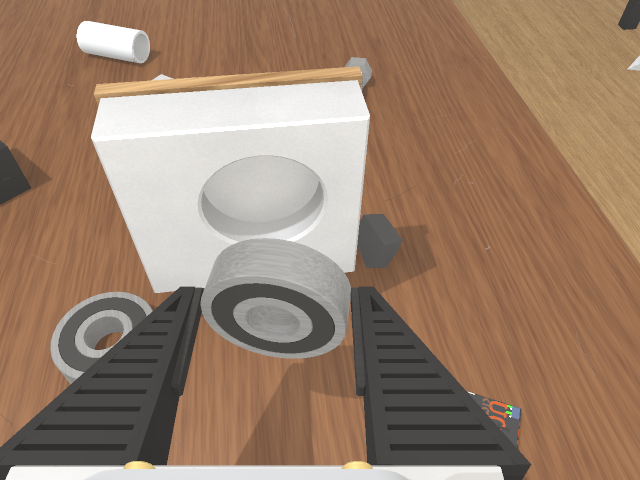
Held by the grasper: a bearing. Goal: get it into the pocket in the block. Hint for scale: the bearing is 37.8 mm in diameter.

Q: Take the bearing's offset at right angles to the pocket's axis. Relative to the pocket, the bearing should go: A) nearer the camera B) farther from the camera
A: B

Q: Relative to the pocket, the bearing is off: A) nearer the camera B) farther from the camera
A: A

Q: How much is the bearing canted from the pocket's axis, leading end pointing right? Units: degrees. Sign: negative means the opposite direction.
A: 17

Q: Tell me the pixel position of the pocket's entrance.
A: (264, 206)

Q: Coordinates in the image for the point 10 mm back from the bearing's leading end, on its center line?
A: (273, 316)

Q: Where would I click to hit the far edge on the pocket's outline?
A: (268, 245)

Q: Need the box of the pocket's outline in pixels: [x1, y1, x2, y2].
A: [201, 158, 323, 246]

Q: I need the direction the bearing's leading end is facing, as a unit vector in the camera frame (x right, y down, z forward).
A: [0.14, -0.74, 0.66]

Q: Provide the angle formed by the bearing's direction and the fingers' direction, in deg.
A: 11°

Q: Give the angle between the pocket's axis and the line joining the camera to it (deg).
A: 45°

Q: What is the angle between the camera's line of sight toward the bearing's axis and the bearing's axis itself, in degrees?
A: 55°

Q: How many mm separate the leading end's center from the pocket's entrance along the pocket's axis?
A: 32.7 mm

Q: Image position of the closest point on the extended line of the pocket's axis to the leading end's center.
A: (272, 290)

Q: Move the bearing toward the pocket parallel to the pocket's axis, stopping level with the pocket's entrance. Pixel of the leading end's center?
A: (271, 201)
